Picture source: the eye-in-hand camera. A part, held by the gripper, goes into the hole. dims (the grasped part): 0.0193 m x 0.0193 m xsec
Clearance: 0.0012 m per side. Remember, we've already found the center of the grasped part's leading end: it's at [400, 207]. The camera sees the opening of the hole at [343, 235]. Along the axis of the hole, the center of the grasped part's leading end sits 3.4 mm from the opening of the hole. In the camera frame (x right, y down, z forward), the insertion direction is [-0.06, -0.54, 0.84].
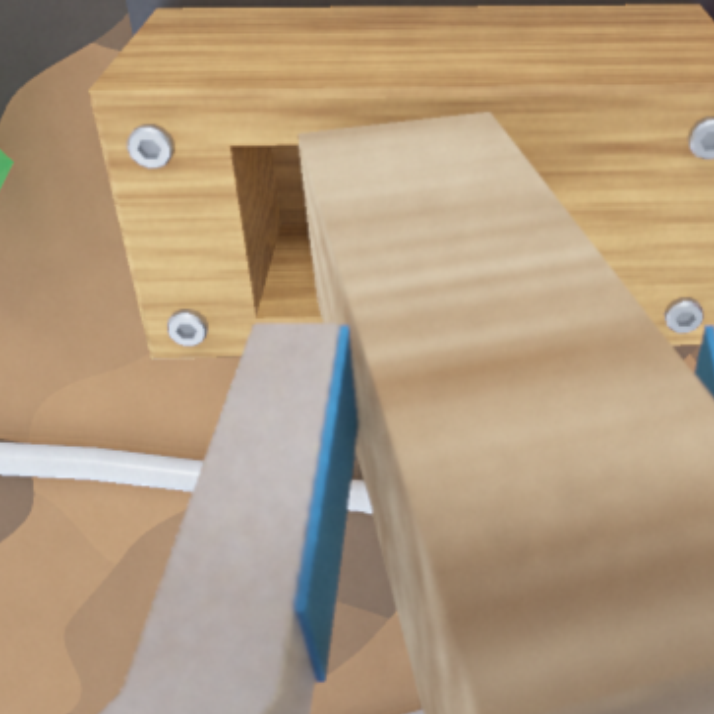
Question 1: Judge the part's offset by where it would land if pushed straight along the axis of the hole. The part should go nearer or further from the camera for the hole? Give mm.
Further, 6.0 mm.

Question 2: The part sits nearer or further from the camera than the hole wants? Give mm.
Nearer, 6.0 mm.

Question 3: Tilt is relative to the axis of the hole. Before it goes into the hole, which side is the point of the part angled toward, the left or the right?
It's angled toward the left.

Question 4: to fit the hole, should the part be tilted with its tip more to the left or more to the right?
right

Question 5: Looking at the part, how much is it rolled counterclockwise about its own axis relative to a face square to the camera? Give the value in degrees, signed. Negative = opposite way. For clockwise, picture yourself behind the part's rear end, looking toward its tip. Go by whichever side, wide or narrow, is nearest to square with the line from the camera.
-19

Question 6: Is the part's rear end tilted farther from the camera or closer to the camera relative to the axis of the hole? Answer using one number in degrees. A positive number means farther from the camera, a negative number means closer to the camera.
-2

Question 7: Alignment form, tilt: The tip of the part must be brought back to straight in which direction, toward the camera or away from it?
The tip must be brought back 2° toward the camera.

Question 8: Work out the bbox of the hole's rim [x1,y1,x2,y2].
[229, 142, 443, 318]

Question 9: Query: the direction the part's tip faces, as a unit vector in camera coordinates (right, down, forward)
[-0.28, -0.52, 0.81]

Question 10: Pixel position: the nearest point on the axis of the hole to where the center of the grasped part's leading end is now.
[340, 250]

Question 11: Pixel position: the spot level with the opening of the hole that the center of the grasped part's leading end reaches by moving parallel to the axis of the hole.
[401, 192]
